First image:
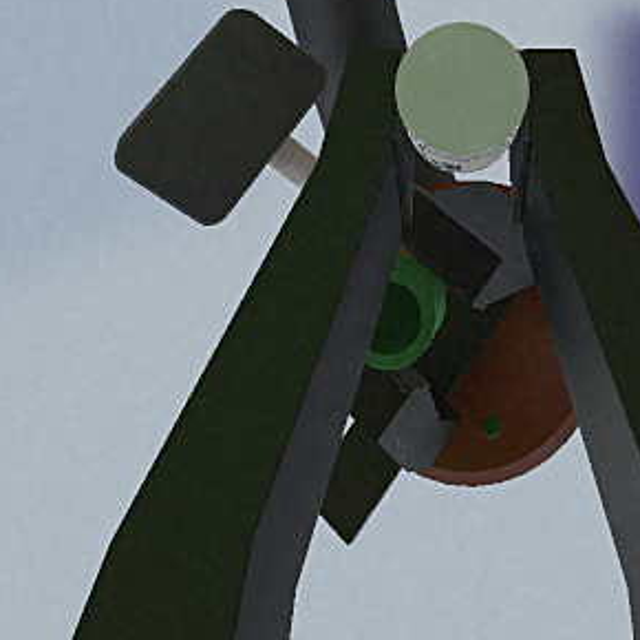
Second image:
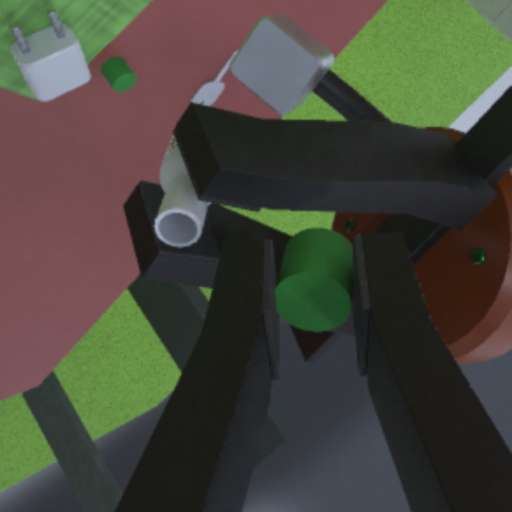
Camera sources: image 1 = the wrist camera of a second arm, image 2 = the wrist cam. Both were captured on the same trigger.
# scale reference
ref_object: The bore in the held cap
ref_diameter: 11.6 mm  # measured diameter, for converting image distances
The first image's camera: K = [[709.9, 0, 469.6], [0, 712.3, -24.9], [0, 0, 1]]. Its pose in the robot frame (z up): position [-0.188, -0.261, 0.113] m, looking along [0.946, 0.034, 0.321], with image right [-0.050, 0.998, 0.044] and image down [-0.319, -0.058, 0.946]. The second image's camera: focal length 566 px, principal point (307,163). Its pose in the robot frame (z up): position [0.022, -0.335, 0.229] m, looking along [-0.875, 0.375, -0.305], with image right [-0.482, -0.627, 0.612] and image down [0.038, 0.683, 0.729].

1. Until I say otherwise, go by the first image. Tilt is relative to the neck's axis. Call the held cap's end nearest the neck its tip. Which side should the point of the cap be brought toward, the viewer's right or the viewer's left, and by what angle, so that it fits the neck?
The viewer's right, 6°
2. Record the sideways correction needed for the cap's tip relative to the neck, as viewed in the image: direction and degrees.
Right, 6°
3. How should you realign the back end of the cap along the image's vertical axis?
Tilt it down
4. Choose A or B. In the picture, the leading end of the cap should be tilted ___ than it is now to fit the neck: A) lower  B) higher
B
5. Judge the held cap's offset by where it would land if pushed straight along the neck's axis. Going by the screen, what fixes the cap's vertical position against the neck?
Bring it higher
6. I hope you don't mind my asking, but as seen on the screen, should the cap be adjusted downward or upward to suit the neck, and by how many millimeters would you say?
Upward, 30 mm
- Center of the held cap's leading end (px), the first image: (388,318)
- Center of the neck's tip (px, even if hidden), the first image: (462,137)
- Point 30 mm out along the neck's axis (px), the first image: (462,157)
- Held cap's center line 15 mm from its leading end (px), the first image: (403,300)
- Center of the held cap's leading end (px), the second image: (320,255)
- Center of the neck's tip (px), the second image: (177,228)
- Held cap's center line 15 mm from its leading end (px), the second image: (312,302)
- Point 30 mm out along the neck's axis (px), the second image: (147,329)
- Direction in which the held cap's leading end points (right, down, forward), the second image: [0.13, -0.50, 0.85]
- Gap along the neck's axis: 1 mm
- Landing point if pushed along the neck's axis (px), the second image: (320,251)
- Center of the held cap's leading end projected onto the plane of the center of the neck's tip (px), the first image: (387,318)
